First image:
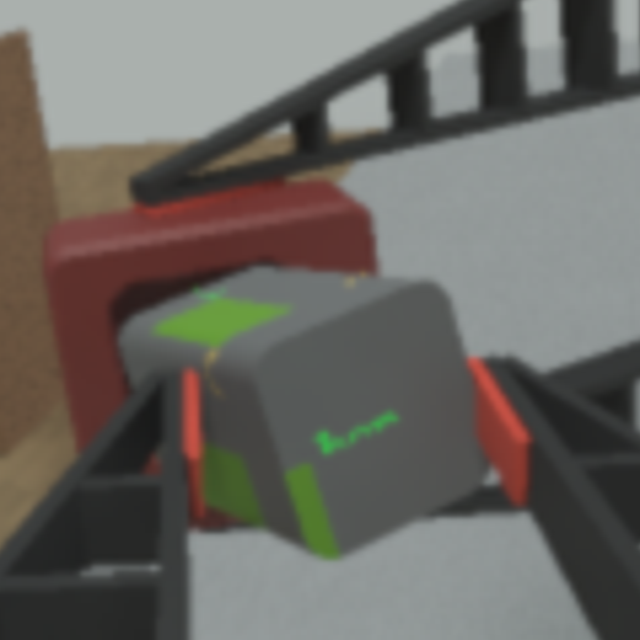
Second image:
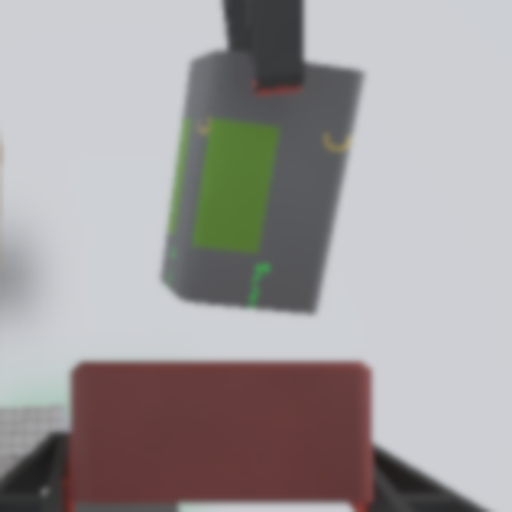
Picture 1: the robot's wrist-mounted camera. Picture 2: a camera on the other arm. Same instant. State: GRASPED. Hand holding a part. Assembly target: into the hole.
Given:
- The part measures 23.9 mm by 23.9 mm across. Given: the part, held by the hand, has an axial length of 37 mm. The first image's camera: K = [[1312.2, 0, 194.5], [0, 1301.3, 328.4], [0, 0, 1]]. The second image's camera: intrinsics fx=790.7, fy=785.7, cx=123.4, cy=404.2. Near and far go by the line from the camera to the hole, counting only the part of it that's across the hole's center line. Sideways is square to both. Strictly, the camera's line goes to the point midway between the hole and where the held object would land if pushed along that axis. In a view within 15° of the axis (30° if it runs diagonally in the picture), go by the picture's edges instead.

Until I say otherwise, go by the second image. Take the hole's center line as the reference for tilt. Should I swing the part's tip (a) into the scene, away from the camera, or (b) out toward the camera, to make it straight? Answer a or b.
b
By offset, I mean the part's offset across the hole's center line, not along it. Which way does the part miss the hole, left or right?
right
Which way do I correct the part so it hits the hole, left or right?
left
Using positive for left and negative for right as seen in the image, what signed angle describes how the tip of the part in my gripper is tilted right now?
9°
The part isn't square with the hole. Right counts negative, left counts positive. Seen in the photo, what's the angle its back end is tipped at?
-9°
